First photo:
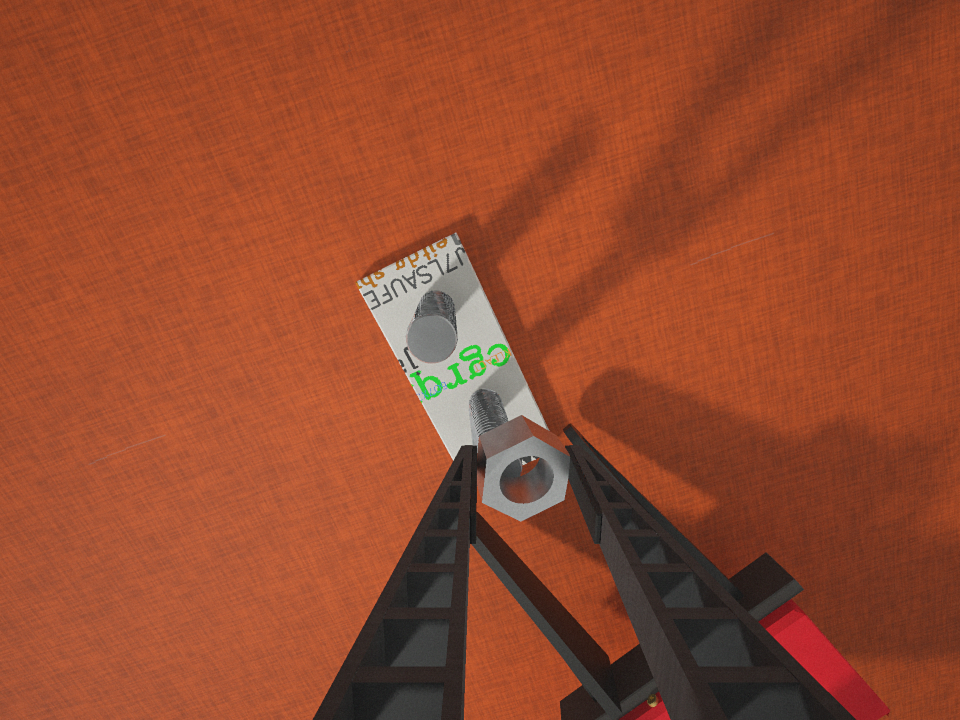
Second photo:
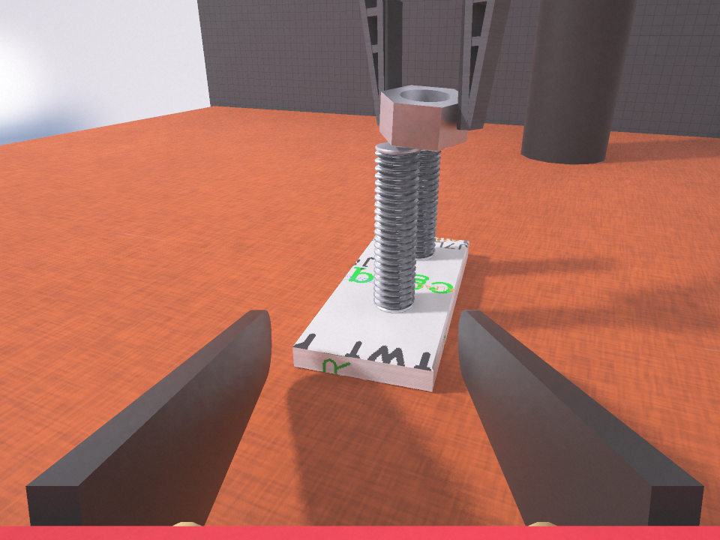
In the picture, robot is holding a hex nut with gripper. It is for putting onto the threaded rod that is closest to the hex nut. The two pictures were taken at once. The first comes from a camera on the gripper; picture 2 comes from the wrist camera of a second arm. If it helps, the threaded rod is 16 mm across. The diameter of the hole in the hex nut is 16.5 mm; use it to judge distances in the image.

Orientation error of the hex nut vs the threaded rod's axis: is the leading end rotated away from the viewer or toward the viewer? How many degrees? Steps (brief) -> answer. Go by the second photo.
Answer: If it were straight, the hex nut would be seen about 80° from end-on
It's seen about 73° from end-on
Its rear end leans 80 - 73 = 7° toward the viewer, so its leading end points away from the viewer
Answer: 7 degrees away
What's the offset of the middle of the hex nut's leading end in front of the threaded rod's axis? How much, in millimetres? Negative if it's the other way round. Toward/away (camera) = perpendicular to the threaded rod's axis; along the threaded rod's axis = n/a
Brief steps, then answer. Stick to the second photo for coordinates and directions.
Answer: The second photo: leading end at (421, 137), threaded rod at (398, 145)
The first photo: leading end at (515, 455), threaded rod at (499, 470)
Let g be the gap along the axis, d the offset away from the second photo's camera, and s the offset to the right in the second photo
s ≈ 7.9 mm
In the second photo it looks 3.0 mm out along the axis: 0.98 g + 0.2 d = 3.0
In the first photo it looks -3.4 mm out along the axis: 0.5 g - 0.78 d - 0.37 s = -3.4
Solving: g = 2.6 mm, d = 2.3 mm
Answer: -2.3
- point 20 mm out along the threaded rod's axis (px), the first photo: (506, 505)
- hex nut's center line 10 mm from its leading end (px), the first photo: (523, 473)
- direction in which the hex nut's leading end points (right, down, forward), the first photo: [-0.17, -0.34, 0.93]
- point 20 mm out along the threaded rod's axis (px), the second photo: (399, 82)
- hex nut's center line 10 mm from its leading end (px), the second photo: (424, 106)
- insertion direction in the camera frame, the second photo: [0.00, 0.91, 0.42]
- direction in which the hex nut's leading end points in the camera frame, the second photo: [-0.02, 0.85, 0.53]
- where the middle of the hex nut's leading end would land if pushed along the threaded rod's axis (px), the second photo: (421, 145)
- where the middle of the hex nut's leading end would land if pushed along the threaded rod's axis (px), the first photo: (514, 451)
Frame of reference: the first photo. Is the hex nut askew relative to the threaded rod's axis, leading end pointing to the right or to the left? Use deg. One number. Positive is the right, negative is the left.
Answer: -5
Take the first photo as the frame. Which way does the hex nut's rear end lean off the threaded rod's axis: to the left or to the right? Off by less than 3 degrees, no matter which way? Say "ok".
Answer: right
